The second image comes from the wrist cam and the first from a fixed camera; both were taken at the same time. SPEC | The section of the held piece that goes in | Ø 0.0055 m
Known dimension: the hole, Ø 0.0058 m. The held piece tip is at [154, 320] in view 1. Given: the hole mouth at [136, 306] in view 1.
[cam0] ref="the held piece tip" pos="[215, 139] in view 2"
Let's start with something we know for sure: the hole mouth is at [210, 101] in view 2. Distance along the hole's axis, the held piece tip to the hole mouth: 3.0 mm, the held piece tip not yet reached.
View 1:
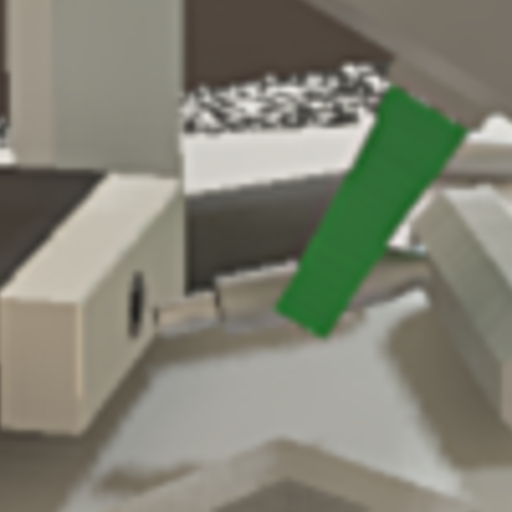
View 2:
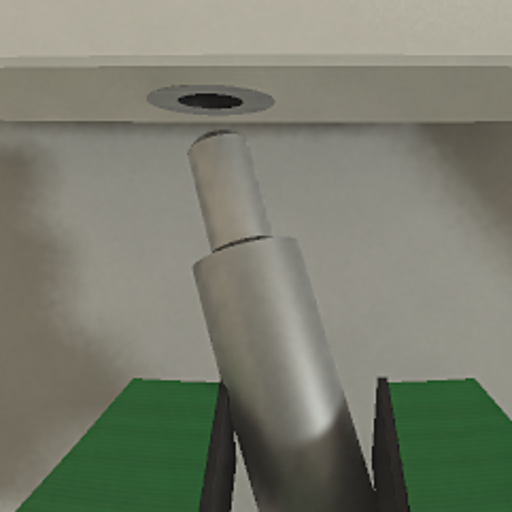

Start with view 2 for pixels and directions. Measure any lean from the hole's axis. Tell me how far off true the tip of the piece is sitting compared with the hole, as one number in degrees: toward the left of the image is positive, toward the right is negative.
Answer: 14.4°

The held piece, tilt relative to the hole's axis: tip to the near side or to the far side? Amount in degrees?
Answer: Far side, 13.3 deg

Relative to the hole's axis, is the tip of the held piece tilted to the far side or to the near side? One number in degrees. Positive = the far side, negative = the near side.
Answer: 13.3

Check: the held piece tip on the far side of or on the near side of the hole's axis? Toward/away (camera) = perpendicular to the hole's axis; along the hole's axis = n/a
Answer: Far side

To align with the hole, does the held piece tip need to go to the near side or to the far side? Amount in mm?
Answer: Near side, 2.3 mm

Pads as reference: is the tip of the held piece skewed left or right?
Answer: Left
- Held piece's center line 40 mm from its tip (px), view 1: [399, 271]
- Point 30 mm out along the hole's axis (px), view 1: [319, 320]
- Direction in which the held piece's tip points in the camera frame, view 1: [-0.98, 0.20, 0.00]
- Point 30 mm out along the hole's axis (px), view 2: [207, 447]
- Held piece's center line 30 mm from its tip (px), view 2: [308, 474]
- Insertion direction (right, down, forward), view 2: [0.00, -0.97, 0.24]
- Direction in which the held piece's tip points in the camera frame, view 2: [-0.28, -0.87, 0.41]
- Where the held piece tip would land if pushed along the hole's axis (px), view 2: [216, 107]
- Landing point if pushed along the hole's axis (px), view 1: [136, 319]
